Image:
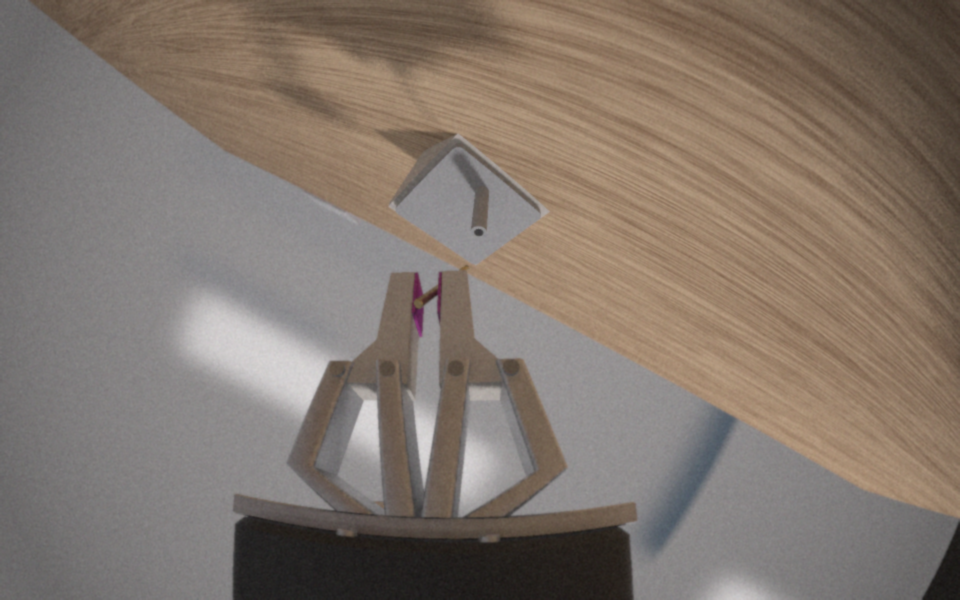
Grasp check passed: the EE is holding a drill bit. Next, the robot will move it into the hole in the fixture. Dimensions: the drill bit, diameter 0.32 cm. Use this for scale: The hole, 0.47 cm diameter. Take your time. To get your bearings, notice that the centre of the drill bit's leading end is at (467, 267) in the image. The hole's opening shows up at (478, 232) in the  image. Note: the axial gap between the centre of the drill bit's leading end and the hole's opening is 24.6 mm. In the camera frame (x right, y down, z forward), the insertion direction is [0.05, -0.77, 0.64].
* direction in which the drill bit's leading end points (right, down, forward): [0.25, -0.28, 0.93]
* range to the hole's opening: 18.5 cm
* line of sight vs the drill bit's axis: 20 degrees
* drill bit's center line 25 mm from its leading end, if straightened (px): (463, 312)
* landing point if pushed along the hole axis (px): (471, 231)
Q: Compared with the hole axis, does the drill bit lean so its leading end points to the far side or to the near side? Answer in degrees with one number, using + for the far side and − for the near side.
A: 32
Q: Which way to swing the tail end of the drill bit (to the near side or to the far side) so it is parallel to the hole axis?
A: far side
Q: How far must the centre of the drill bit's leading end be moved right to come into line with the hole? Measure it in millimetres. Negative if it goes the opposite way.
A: 3.5
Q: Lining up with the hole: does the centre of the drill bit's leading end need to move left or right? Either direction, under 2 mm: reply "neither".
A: right
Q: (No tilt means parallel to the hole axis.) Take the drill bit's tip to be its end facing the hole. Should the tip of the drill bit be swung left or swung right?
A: It should be swung left.
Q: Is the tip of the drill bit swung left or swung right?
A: It's swung right.
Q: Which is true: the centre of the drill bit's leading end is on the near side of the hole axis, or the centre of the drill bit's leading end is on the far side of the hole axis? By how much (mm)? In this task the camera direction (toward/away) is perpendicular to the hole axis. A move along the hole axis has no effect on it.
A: 0.1 mm to the near side
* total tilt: 35 degrees
